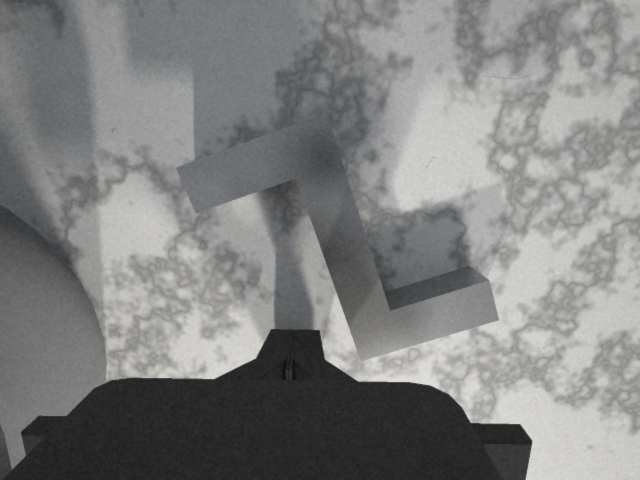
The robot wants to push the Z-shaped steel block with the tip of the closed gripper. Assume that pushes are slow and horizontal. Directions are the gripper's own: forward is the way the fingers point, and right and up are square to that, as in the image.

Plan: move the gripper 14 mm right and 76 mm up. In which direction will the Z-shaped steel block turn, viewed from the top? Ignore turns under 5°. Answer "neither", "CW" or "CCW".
CW

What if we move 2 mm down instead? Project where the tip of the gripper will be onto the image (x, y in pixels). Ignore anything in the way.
[295, 356]
